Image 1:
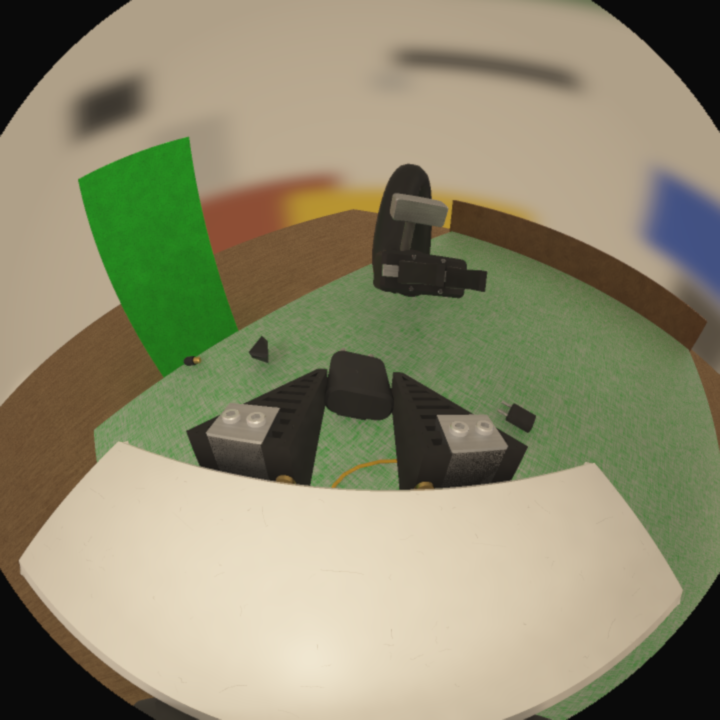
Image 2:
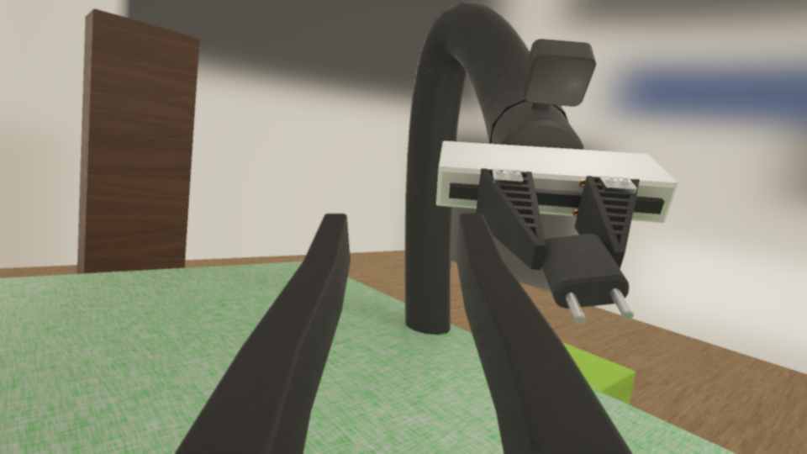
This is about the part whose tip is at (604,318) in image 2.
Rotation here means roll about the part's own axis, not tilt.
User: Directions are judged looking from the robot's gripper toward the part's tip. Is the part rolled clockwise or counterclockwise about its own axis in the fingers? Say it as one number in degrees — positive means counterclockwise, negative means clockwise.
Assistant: -12

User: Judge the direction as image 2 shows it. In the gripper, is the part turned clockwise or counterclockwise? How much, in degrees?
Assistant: Counterclockwise, 12°

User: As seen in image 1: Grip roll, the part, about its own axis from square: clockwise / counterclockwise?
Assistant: Clockwise

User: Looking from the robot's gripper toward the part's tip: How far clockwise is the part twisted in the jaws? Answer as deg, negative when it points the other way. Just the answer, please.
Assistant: 12
